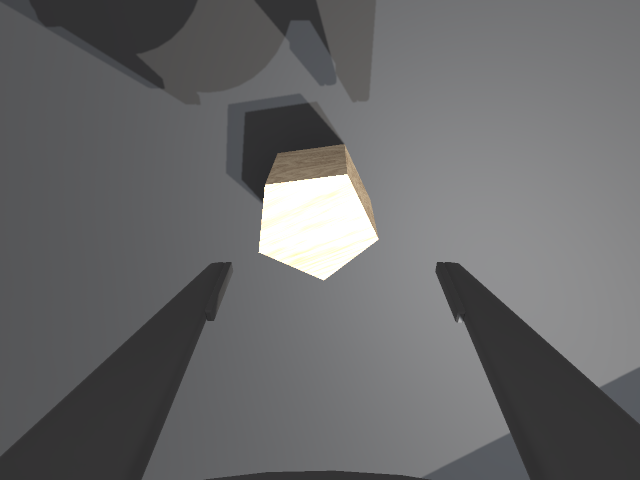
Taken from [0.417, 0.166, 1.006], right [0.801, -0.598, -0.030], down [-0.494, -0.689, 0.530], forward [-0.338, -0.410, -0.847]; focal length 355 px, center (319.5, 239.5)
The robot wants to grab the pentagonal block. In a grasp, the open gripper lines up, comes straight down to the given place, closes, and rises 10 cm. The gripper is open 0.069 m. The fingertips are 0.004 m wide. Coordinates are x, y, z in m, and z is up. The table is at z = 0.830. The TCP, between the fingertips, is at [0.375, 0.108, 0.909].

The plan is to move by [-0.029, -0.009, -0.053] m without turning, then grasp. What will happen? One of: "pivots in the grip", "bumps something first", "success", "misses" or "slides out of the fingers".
slides out of the fingers
